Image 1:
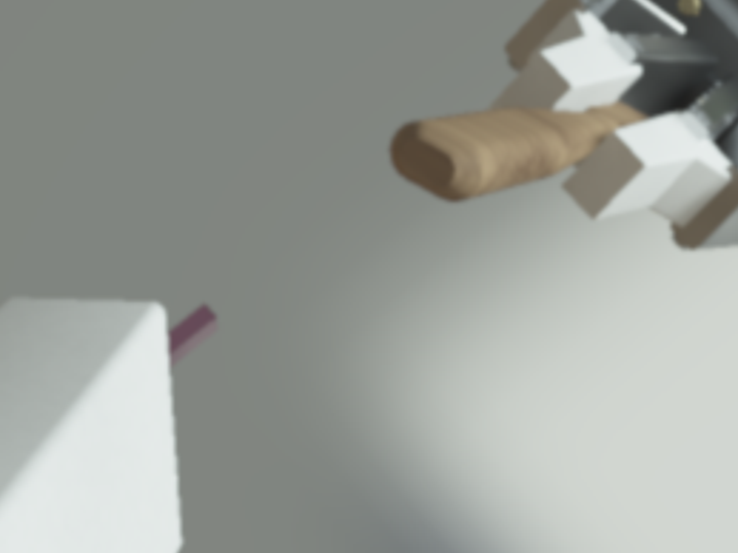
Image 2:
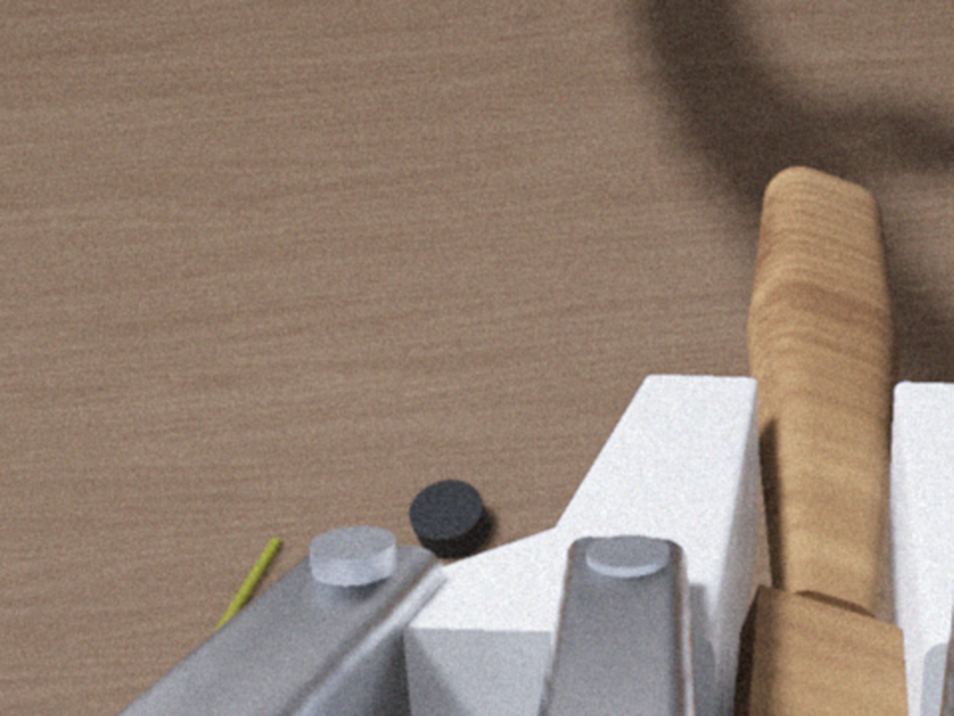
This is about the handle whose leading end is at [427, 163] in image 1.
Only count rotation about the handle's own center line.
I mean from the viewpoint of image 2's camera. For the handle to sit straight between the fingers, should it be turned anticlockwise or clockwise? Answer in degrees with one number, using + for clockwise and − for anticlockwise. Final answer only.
-18.5
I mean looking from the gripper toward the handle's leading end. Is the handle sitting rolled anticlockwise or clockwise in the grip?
clockwise
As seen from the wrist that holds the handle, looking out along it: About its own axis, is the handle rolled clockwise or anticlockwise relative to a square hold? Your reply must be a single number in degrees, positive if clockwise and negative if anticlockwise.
18.5
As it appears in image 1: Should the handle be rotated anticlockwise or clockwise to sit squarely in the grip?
clockwise
